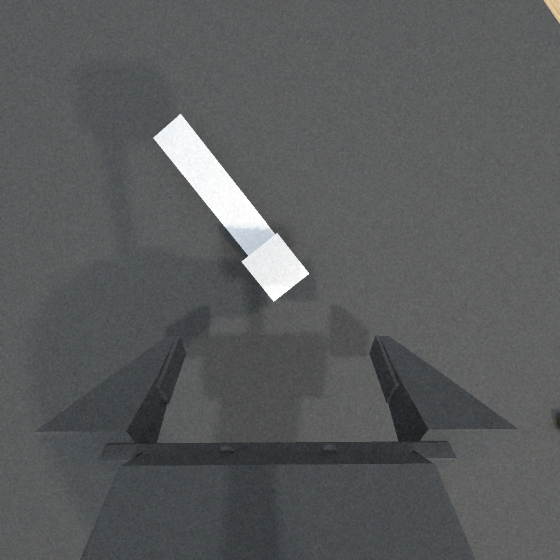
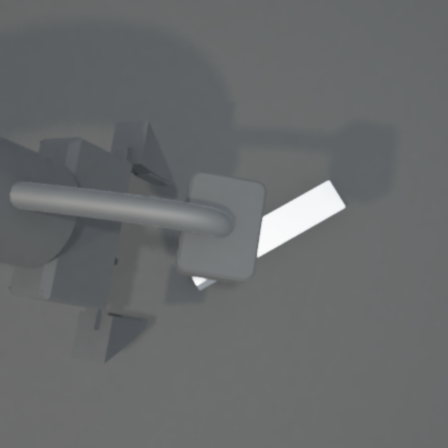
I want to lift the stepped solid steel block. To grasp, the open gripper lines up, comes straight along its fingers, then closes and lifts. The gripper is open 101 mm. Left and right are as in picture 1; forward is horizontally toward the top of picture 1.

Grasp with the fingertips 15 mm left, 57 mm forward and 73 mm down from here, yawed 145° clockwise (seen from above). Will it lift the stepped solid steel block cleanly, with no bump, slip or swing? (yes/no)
yes
